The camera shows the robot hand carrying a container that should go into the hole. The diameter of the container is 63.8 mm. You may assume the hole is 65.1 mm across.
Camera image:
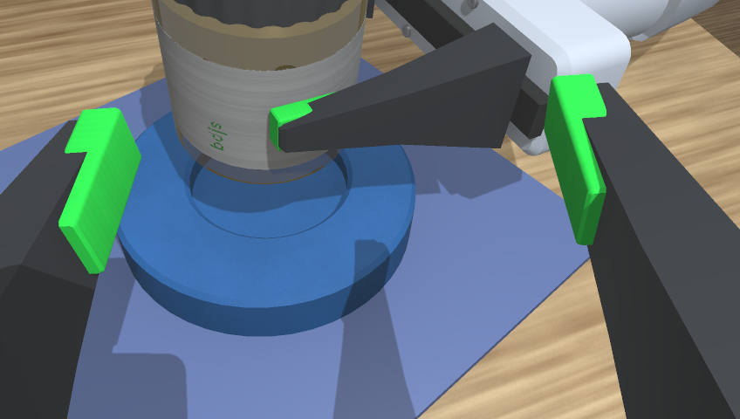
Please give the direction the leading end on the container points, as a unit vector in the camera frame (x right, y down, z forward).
[-0.11, 0.57, 0.81]
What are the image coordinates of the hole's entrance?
(269, 173)
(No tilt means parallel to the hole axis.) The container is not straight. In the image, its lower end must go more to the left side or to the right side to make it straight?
right
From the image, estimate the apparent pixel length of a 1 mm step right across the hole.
2.4
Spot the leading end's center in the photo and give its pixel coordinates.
(264, 118)
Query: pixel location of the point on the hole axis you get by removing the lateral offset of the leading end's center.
(264, 107)
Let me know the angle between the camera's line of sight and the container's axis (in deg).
43°
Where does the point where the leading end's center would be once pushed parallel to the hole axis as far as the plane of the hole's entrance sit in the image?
(269, 184)
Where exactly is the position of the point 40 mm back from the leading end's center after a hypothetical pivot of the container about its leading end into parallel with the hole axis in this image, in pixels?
(258, 24)
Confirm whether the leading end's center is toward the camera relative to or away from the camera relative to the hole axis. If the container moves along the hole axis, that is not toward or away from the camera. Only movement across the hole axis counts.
toward
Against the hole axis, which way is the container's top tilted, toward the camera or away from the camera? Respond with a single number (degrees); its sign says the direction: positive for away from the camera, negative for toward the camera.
-6
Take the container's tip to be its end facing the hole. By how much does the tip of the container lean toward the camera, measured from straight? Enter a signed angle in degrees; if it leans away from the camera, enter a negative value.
-6°
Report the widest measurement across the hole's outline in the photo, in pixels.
158 px
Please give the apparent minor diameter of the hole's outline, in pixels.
113 px
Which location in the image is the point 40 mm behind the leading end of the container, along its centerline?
(262, 32)
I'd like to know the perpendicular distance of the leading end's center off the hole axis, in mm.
6.1 mm
